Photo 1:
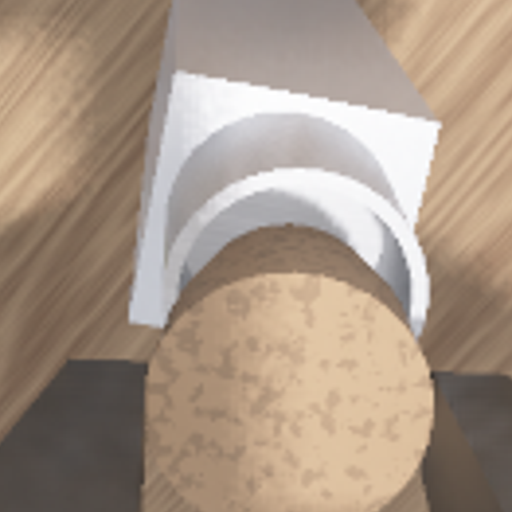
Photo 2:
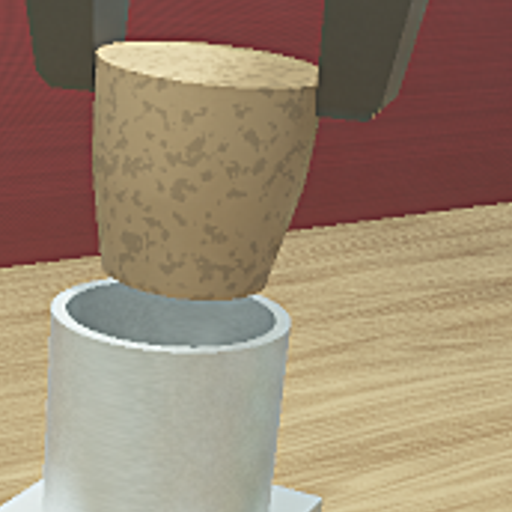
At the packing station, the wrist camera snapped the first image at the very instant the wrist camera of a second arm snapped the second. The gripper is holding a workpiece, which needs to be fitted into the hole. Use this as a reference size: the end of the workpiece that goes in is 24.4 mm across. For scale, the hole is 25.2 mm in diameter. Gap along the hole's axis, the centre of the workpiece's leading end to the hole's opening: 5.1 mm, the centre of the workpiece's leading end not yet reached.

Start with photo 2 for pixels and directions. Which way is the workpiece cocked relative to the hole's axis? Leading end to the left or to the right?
left
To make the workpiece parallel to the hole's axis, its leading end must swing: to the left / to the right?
right
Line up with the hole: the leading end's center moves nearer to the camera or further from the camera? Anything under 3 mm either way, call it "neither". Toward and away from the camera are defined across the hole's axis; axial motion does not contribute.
neither
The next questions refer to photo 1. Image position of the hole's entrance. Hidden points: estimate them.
(295,298)
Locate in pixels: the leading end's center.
(286,313)
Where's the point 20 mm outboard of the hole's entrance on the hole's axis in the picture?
(309,371)
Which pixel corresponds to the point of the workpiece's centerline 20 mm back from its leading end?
(288,390)
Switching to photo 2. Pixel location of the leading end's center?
(183,272)
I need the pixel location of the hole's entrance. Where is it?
(170,311)
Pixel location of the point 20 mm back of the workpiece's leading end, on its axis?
(206,103)
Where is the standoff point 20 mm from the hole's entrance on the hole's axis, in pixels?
(183,145)
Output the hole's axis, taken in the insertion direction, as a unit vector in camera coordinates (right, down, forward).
[-0.03, 0.92, 0.40]
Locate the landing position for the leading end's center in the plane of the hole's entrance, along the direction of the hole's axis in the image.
(180,313)
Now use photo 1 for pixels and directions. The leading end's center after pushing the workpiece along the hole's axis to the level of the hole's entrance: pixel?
(283,296)
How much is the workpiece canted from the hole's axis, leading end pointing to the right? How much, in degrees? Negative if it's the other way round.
3
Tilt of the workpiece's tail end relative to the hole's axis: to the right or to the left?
left
